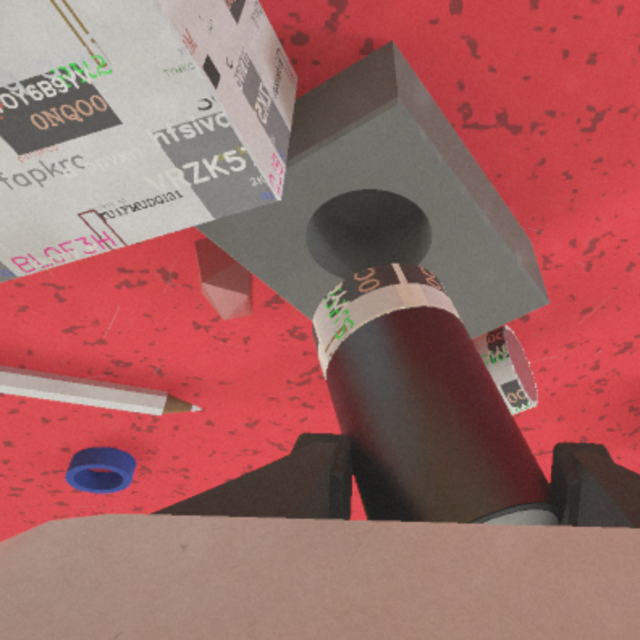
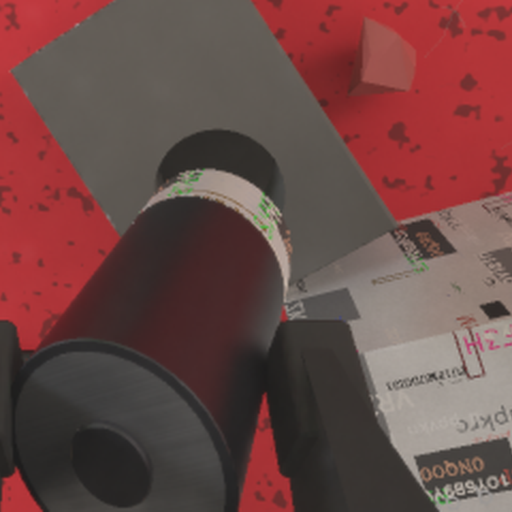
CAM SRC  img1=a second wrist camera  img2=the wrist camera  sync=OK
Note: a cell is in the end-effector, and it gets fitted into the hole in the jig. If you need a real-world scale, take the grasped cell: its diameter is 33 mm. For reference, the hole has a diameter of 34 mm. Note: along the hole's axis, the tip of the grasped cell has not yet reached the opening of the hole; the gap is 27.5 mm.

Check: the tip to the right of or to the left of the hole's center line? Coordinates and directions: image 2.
left

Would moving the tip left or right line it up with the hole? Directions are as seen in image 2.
right

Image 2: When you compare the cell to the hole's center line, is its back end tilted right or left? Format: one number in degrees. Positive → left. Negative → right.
15

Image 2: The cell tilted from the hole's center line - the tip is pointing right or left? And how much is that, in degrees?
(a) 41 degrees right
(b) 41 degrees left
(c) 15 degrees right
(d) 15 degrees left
c

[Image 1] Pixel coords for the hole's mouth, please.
(369, 238)

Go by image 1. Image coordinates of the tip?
(380, 315)

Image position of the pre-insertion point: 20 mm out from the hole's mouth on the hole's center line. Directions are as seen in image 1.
(371, 292)

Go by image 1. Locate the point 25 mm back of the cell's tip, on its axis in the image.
(414, 397)

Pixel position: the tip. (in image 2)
(215, 241)

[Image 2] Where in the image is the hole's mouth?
(218, 192)

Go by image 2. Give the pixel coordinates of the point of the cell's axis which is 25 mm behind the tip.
(185, 305)

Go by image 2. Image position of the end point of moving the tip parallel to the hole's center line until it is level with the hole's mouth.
(211, 192)

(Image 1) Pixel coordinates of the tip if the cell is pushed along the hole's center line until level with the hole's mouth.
(377, 238)
